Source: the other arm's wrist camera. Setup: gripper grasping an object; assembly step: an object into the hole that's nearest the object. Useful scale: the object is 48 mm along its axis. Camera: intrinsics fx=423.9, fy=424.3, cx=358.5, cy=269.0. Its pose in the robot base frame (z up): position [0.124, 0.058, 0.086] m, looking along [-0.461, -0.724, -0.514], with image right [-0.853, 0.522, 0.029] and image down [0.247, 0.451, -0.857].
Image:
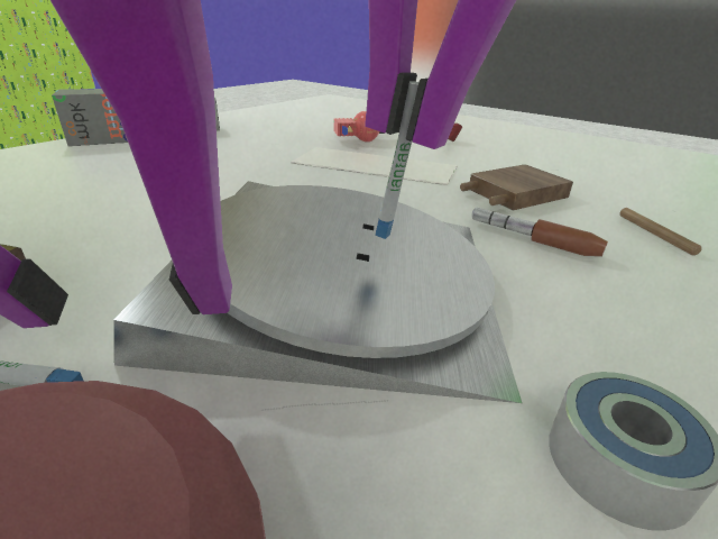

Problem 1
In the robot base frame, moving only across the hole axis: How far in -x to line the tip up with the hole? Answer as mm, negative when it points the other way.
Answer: -3
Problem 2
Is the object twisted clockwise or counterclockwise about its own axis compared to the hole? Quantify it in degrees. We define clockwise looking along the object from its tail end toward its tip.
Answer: Can't tell exactly from this view: probably between 33° clockwise and 13° counterclockwise. A closer look or another angle would help.
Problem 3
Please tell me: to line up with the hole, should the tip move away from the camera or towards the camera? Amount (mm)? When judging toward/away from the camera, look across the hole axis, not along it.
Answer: 1 mm away
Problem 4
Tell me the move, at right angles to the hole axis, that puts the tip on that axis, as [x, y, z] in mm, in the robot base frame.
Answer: [3.2, -3.7, 0.7]
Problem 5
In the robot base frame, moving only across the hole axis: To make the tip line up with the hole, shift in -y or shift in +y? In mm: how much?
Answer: 4 mm -y
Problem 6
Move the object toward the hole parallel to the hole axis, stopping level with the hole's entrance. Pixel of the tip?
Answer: (376, 261)
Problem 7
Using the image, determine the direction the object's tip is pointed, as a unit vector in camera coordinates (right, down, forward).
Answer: [-0.18, 0.84, 0.51]
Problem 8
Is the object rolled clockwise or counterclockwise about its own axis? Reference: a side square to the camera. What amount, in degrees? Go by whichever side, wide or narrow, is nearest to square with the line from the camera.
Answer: Hard to tell from this view: probably between 52° clockwise and 6° clockwise. I'd look again from closer, or from another side.
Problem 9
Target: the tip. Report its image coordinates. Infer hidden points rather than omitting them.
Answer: (382, 235)
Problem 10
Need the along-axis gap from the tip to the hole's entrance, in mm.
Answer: 10
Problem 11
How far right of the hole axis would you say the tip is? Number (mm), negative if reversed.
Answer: 5
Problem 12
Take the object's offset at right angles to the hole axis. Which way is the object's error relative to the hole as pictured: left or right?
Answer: Right
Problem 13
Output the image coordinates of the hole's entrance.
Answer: (363, 257)
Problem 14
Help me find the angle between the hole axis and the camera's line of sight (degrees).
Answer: 61
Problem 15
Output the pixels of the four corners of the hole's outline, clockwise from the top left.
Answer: (357, 252), (369, 255), (368, 261), (356, 258)
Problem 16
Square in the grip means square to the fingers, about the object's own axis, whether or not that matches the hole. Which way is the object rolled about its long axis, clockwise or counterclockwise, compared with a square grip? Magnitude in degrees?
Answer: Unclear from this view: somewhere between 29° clockwise and 16° counterclockwise. A closer look or another angle would help.
